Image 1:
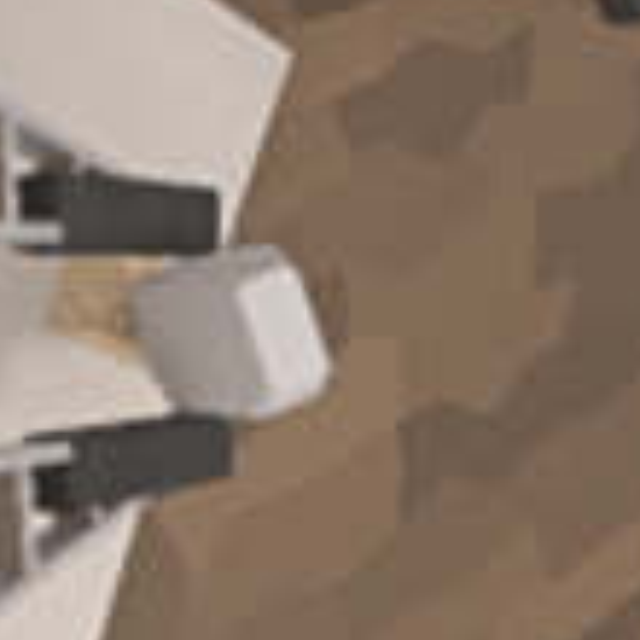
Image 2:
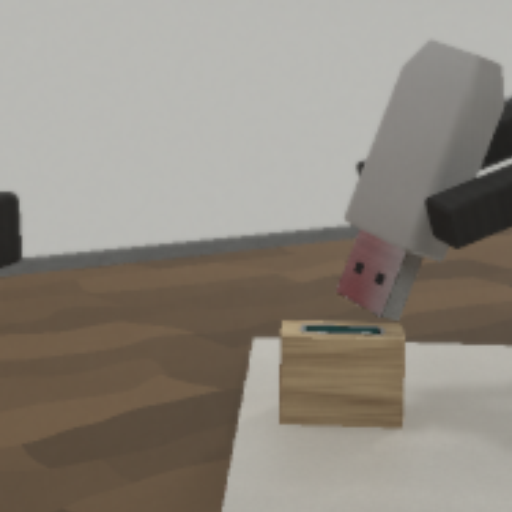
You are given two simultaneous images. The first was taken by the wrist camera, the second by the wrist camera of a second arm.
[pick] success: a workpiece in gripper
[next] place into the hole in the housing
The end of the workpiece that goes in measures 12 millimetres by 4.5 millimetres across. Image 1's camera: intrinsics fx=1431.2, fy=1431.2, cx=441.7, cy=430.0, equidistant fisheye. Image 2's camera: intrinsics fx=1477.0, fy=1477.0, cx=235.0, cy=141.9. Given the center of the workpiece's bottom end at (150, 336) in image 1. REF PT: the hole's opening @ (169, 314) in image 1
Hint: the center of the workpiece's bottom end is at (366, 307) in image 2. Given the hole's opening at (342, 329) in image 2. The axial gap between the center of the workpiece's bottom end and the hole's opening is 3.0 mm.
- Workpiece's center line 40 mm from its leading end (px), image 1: (263, 330)
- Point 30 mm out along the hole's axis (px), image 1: (319, 328)
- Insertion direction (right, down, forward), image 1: [-0.75, -0.12, 0.66]
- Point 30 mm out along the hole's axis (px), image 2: (347, 149)
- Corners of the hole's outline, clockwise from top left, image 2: (305, 325), (379, 327), (380, 334), (304, 331)
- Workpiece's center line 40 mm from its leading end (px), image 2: (453, 84)
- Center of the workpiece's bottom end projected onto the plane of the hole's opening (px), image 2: (365, 324)
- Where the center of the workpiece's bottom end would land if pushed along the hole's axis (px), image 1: (137, 335)
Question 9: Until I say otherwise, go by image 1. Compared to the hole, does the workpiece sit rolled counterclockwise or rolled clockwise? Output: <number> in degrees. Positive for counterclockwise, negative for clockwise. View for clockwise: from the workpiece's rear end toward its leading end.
-49
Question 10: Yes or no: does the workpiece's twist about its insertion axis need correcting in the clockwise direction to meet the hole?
No
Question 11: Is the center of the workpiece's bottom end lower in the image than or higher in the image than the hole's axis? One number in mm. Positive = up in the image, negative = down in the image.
-3.3
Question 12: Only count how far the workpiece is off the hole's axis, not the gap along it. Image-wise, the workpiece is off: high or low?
Low
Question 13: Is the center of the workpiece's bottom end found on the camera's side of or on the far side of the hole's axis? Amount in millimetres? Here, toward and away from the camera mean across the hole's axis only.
Camera's side, 5.1 mm
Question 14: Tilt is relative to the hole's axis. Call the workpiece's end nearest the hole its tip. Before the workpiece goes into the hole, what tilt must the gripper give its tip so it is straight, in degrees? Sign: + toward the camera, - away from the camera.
+19°
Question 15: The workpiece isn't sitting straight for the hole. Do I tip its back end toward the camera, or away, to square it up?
Away
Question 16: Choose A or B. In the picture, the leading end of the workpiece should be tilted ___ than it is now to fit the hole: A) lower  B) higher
B
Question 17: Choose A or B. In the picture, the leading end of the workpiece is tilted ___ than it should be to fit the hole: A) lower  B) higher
A
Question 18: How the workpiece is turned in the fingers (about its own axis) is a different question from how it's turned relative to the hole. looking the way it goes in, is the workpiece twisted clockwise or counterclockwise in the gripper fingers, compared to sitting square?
counterclockwise
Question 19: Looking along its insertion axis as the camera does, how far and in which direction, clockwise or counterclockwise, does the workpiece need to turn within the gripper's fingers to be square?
It needs to turn 18° clockwise in the fingers.
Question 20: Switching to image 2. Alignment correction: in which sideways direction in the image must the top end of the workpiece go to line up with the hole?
Left
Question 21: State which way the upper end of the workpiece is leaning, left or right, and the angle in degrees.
Right, 20 degrees
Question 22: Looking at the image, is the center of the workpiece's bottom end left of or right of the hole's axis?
Right
